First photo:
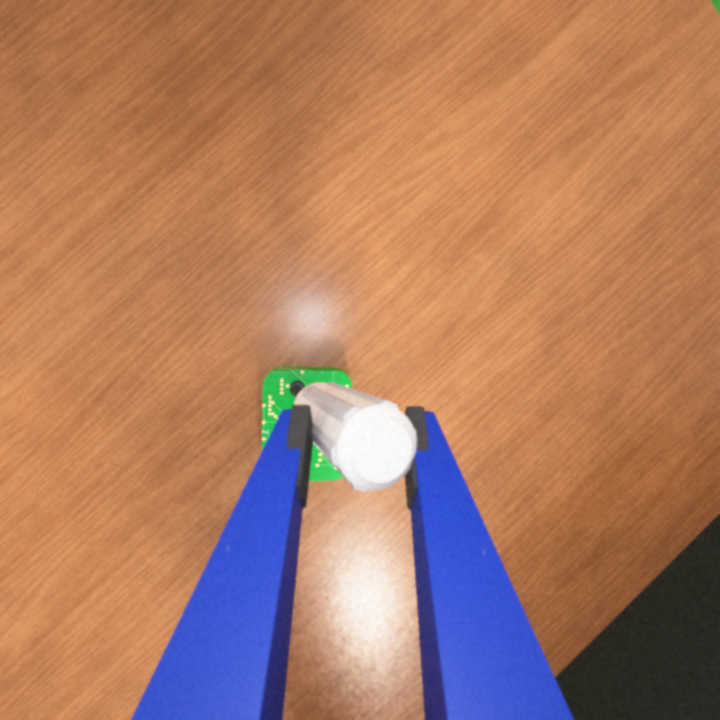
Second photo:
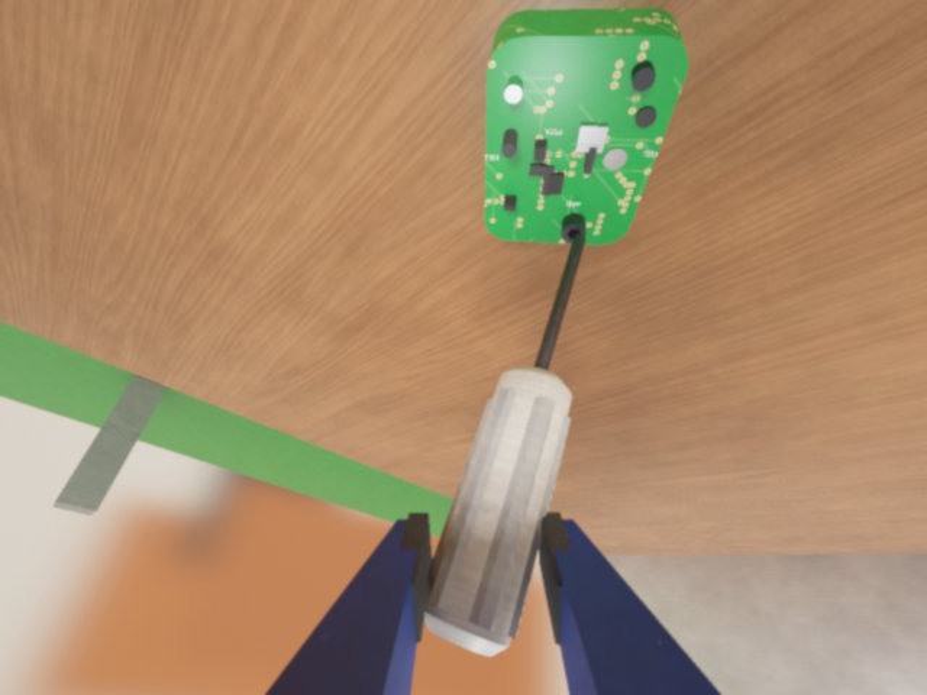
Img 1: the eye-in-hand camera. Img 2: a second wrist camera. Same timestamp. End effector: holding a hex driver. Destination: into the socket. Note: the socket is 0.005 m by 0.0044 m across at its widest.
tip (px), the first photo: (293, 390)
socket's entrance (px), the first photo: (297, 389)
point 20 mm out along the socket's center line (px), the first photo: (295, 396)
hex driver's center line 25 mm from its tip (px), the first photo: (301, 396)
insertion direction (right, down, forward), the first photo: [-0.13, -0.09, 0.99]
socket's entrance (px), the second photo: (573, 234)
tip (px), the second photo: (580, 237)
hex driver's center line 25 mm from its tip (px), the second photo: (564, 291)
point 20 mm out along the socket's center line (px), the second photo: (574, 274)
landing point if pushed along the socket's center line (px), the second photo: (580, 233)
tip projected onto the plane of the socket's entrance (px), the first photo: (293, 390)

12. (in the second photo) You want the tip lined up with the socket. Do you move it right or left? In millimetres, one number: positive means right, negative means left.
-2.2

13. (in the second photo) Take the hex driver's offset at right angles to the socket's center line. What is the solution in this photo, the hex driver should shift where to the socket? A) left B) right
A

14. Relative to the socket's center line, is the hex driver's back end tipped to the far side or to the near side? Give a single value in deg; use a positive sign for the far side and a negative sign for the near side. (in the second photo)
1.9

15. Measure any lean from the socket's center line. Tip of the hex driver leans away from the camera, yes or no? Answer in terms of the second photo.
No

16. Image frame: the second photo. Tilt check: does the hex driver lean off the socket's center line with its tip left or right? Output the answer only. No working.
right

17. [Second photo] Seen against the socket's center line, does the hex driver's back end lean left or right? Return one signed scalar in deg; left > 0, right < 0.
13.0

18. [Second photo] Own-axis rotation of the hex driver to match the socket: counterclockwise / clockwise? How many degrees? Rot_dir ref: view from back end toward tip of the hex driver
Unclear from this view: probably between 25.0° clockwise and 6.0° counterclockwise. I'd look again from closer, or from another side.

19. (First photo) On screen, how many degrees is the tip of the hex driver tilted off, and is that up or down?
4.1°, down
